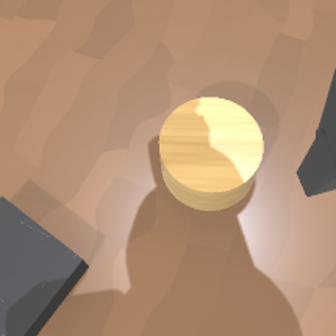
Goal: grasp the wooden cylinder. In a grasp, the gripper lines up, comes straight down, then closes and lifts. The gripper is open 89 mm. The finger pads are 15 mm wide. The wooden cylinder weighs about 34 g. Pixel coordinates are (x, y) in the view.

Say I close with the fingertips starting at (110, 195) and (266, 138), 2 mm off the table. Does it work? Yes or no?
Yes
